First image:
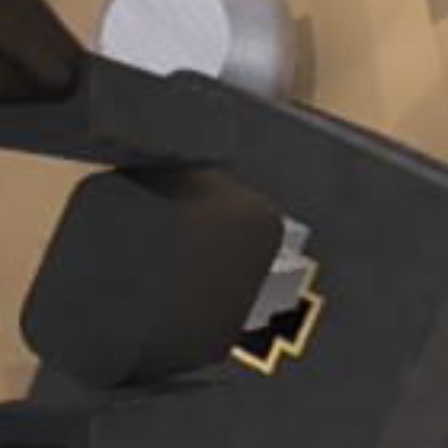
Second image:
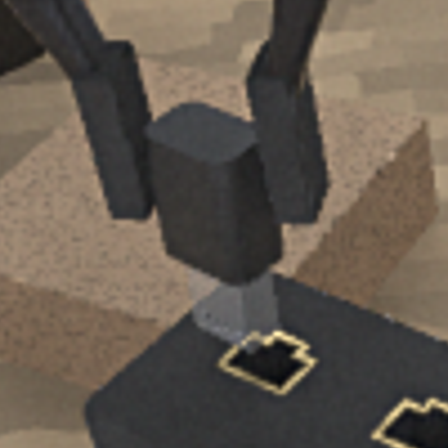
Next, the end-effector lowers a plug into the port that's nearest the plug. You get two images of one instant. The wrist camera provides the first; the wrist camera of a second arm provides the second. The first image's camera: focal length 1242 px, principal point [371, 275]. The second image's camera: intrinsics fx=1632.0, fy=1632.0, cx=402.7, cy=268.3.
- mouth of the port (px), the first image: [261, 302]
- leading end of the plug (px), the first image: [262, 264]
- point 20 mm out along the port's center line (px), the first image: [184, 306]
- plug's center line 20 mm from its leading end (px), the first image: [187, 271]
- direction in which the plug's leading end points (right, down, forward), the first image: [0.27, -0.04, 0.96]
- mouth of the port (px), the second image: [266, 363]
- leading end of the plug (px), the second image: [238, 328]
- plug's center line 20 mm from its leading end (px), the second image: [220, 226]
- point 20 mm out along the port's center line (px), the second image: [243, 264]
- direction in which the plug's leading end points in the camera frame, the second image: [0.07, 0.78, 0.62]
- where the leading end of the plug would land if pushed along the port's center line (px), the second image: [243, 352]
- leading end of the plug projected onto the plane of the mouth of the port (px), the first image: [279, 264]
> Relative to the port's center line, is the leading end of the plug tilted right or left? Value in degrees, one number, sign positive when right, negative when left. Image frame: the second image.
-3
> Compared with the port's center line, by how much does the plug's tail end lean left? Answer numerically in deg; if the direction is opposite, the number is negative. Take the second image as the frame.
-3
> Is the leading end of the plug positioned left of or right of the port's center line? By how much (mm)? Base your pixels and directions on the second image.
3.0 mm left
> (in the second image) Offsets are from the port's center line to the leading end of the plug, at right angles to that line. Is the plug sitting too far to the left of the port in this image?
Yes
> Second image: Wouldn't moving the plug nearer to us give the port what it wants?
Yes
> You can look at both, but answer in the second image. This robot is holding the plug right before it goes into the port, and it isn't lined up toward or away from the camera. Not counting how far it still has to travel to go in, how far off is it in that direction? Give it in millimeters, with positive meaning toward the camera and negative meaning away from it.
-3.8 mm
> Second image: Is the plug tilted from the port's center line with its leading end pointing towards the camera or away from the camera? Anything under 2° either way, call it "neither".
neither
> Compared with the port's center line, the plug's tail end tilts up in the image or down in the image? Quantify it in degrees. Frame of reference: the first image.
2° down
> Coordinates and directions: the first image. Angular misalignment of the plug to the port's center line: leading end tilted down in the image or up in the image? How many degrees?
2° up
